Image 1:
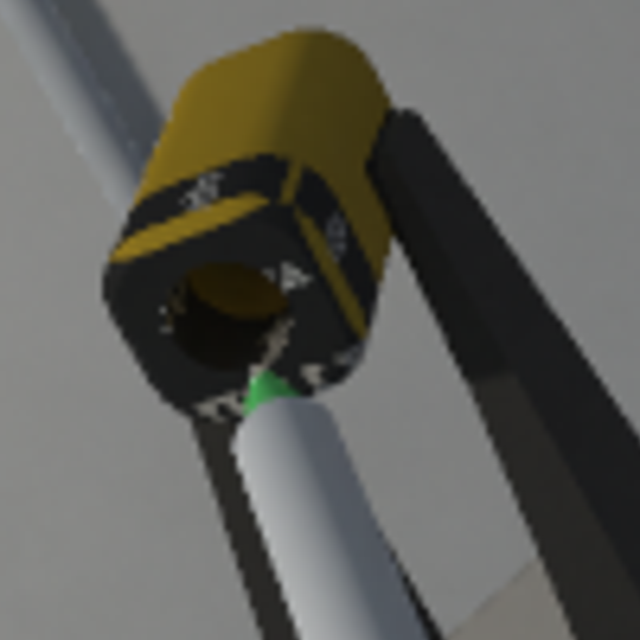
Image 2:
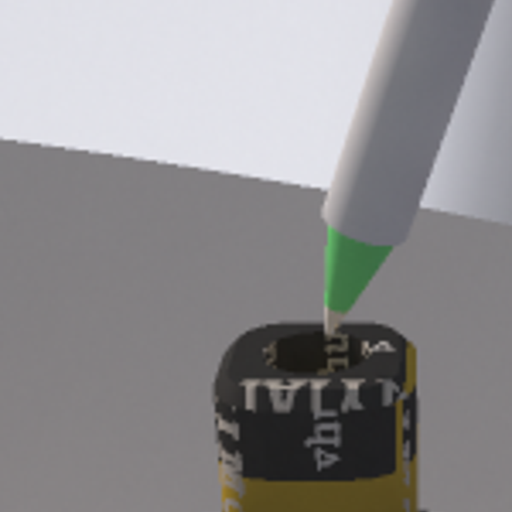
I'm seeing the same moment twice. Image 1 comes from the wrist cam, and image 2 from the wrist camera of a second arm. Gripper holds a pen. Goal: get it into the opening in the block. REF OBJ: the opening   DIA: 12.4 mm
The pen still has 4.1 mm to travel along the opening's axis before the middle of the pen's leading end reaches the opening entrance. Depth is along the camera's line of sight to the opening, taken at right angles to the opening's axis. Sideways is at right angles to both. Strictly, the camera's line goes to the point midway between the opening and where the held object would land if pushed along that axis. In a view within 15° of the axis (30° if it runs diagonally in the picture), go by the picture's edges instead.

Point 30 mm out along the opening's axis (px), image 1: (172, 493)
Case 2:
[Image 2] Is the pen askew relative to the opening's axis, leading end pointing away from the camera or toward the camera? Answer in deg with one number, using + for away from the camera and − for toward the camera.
8
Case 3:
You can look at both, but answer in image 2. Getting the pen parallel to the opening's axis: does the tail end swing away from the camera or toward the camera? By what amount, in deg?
Away, 8°
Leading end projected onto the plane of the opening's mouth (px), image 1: (264, 345)
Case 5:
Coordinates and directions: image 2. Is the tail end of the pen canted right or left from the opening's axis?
Right
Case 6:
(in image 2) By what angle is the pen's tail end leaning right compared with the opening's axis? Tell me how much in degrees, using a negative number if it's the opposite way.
18
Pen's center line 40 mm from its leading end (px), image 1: (347, 598)
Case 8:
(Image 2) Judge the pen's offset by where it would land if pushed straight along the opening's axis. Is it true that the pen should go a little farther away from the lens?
Yes
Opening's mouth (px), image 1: (228, 317)
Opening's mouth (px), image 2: (316, 352)
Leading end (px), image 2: (328, 332)
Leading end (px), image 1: (257, 367)
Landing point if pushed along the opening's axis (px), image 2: (329, 366)
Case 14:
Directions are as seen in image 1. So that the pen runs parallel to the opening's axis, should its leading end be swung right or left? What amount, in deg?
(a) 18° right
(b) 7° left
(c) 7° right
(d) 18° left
a
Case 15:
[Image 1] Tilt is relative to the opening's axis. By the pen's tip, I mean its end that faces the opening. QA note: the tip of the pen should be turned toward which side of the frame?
Right
